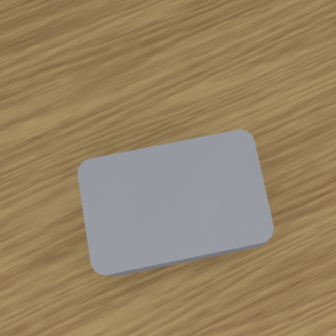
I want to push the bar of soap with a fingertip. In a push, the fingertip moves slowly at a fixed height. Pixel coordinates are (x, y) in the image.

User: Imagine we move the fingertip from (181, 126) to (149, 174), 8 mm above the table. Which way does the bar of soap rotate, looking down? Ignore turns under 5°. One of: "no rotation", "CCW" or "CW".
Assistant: CCW
